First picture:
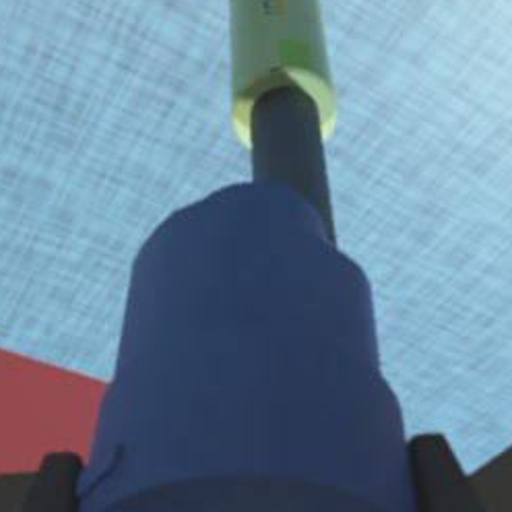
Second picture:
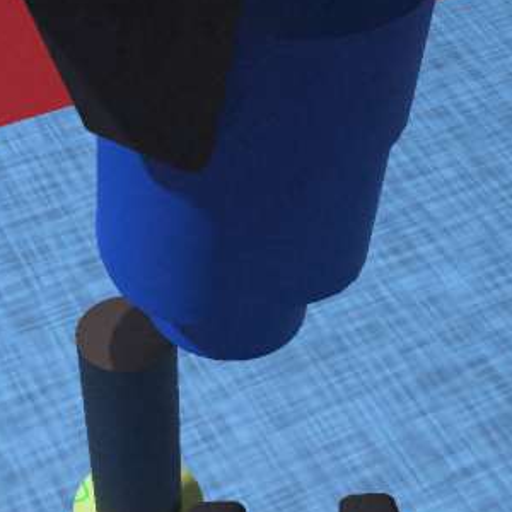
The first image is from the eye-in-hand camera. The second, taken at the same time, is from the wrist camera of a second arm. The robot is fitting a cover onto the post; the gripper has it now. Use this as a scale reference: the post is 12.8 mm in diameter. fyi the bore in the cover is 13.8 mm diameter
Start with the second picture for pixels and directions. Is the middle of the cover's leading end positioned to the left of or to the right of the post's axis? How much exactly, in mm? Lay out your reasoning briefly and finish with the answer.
Leading end at (226, 301), post at (126, 333)
Gap along the axis ≈ 6.0 mm
Pushed straight on, it lands at (226, 334)
Its miss has a component of 99.5 px right
Scale that way ≈ 7.95 px/mm
Offset = 99.5 / 7.95 = 12.5 mm
Final answer: Right, 12.5 mm

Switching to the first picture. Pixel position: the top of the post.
(297, 264)

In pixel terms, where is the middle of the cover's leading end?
(254, 239)

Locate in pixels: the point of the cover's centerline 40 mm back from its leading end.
(249, 479)

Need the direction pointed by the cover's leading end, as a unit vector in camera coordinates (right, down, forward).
[0.01, -0.74, 0.67]

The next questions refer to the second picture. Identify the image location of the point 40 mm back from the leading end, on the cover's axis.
(256, 30)

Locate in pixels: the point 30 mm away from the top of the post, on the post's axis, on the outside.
(113, 151)

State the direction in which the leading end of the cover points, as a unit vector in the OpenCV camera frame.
[-0.12, 0.64, 0.76]

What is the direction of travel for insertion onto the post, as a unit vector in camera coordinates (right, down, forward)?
[-0.06, 0.63, 0.78]

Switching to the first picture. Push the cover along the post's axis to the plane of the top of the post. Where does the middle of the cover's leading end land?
(253, 211)

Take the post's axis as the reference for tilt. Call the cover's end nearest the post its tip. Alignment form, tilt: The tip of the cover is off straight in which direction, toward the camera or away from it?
The tip is off straight by 3° away from the camera.
